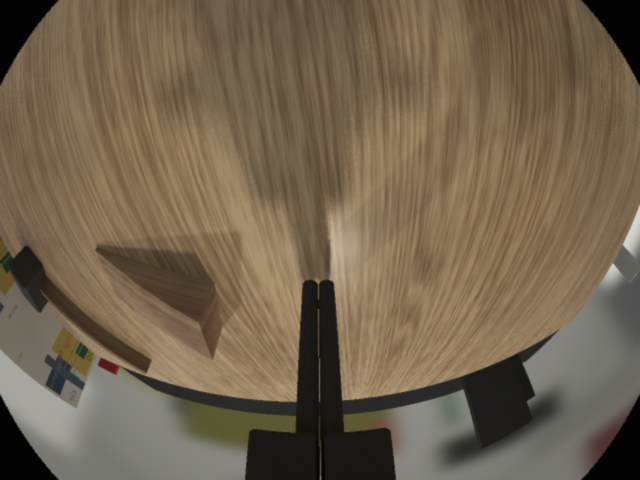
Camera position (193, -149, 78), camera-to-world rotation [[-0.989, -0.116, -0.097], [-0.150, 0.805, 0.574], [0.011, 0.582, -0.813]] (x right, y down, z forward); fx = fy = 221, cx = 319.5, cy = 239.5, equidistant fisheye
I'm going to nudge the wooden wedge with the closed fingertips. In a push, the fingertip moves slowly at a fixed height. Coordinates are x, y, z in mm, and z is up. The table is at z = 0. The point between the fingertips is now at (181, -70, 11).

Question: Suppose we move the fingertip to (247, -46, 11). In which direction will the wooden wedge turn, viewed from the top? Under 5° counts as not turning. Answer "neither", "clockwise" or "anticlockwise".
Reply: neither
